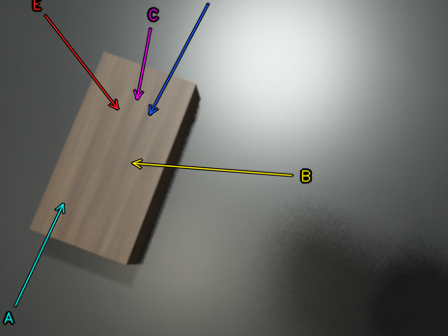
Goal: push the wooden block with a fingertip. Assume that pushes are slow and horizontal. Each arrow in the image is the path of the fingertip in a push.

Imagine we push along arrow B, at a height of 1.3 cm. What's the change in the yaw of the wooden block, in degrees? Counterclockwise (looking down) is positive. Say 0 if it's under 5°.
0
